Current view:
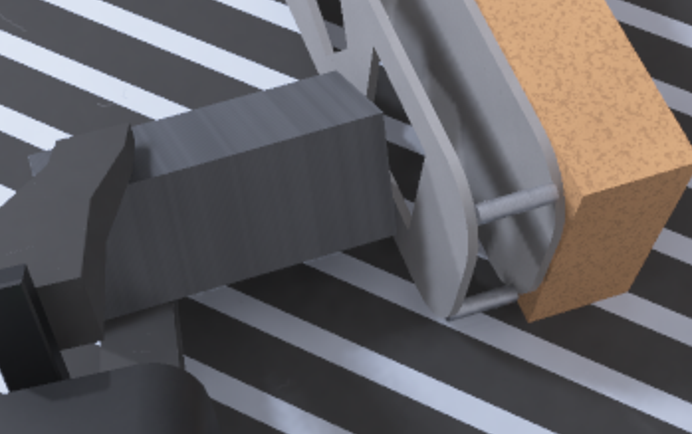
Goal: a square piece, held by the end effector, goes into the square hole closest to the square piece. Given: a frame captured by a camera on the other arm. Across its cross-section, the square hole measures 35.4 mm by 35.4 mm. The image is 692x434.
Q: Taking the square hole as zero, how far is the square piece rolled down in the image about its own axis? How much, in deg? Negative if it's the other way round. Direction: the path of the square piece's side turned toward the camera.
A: -31.5
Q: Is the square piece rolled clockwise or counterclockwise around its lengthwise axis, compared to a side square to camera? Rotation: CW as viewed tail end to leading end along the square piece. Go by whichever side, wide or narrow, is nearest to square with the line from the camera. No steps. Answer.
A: Clockwise
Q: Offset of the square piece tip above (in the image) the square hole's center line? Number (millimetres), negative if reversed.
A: -0.8
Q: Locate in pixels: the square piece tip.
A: (366, 151)
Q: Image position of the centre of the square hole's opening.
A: (391, 140)
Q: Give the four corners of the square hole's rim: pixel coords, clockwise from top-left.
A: (373, 45), (425, 153), (408, 231), (361, 129)
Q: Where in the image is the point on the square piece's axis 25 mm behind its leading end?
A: (276, 176)
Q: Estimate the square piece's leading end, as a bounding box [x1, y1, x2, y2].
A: [336, 70, 396, 234]
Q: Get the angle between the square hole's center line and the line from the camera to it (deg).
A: 72.7
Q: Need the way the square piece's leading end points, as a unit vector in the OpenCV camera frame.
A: [0.95, -0.29, 0.12]
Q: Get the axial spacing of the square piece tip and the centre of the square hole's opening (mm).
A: 7.1
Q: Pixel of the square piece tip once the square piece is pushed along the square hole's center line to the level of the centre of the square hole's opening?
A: (391, 144)
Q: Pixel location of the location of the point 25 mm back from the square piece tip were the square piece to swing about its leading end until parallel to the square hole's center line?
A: (276, 176)
